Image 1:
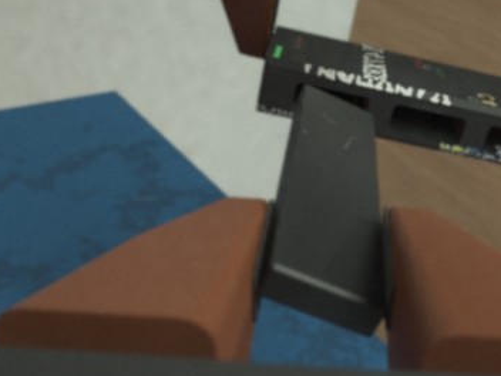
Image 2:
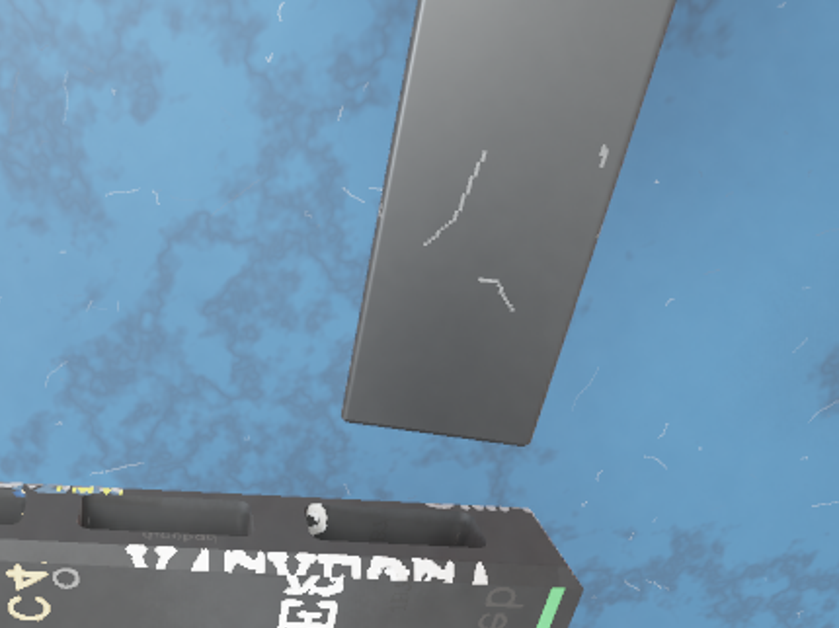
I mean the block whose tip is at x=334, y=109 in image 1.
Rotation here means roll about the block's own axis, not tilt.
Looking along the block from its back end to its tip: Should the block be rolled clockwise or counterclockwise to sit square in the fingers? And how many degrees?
22 degrees counterclockwise
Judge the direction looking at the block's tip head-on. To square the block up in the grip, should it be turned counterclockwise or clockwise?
clockwise
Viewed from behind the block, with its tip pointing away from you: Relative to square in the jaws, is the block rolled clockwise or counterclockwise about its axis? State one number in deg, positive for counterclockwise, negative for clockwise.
-22
